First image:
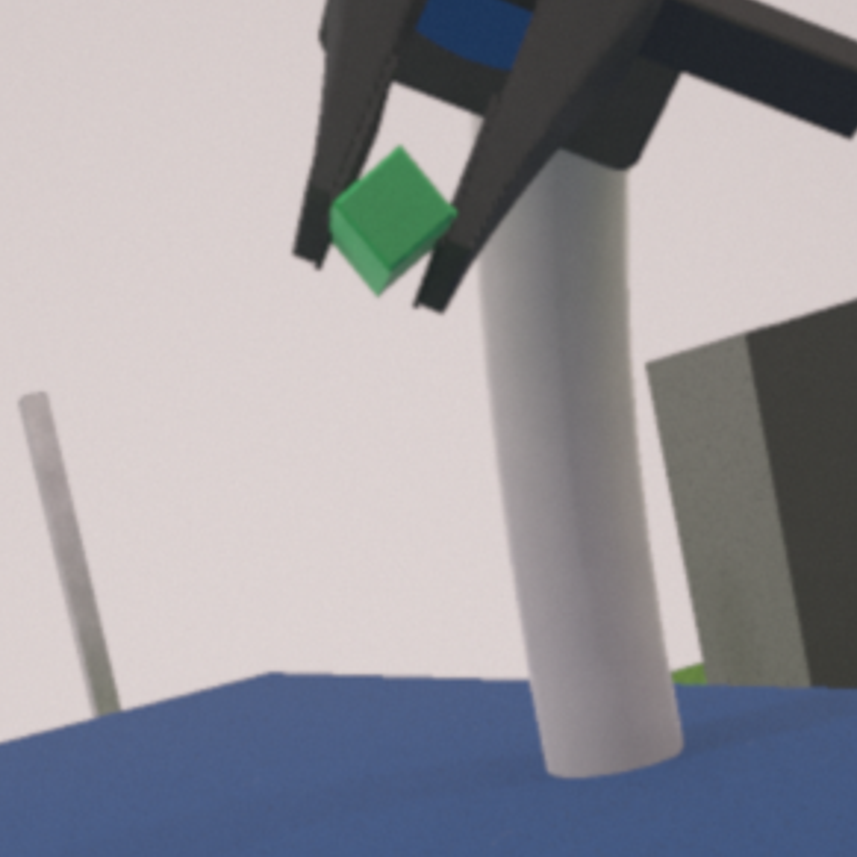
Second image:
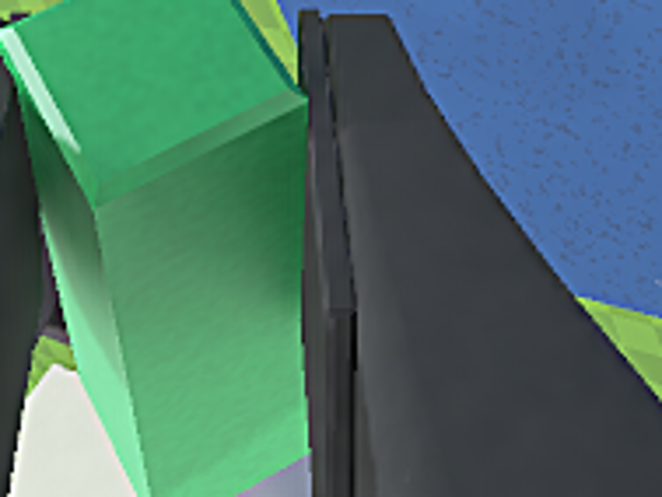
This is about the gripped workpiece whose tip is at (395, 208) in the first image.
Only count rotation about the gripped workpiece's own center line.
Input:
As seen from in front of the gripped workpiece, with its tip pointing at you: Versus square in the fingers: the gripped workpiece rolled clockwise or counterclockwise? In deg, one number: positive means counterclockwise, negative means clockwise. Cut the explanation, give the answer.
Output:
-28.2
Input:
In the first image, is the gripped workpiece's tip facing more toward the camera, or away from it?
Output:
Toward
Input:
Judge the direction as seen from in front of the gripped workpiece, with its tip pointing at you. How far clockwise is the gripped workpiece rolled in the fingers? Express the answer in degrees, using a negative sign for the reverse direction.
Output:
28.2
